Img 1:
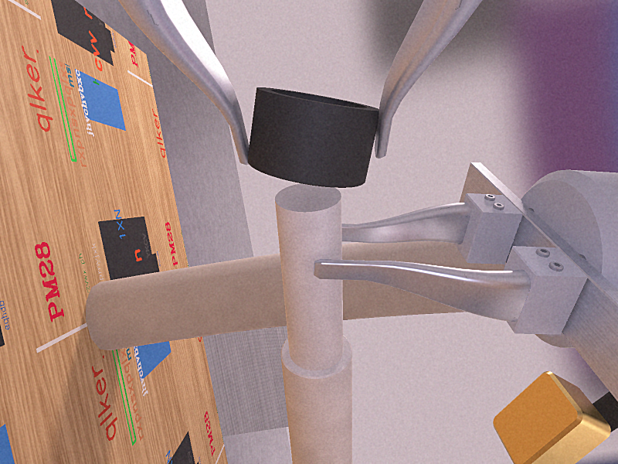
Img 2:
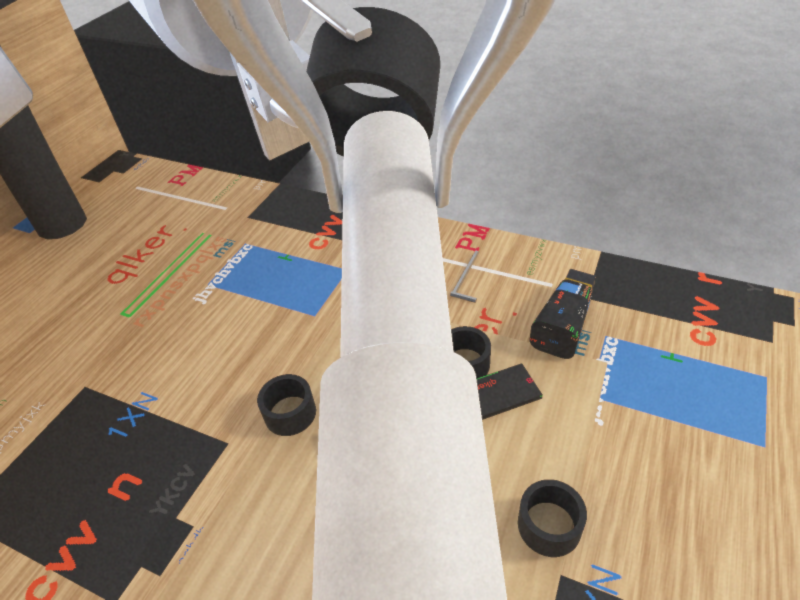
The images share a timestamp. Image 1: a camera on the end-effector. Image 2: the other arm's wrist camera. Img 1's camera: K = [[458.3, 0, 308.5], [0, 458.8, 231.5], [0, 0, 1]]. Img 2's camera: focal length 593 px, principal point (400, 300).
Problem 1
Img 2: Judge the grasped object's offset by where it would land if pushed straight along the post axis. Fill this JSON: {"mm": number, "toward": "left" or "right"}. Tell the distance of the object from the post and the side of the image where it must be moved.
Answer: {"mm": 5.2, "toward": "right"}

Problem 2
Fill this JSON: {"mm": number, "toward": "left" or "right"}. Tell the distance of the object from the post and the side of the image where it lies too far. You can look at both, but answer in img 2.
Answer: {"mm": 5.2, "toward": "left"}

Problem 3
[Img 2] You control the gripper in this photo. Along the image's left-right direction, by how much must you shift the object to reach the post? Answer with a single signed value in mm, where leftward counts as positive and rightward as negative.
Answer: -5.2 mm

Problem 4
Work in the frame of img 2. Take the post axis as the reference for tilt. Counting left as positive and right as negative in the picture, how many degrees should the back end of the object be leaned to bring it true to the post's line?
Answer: 9.1°

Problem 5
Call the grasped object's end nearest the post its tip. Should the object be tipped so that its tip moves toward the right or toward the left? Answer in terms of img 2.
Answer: Its tip should move toward the right.

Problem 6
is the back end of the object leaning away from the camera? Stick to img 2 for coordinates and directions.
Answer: no

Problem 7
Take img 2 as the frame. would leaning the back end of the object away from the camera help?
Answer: yes

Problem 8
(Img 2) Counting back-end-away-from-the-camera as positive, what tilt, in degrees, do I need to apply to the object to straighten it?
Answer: 13.6 degrees
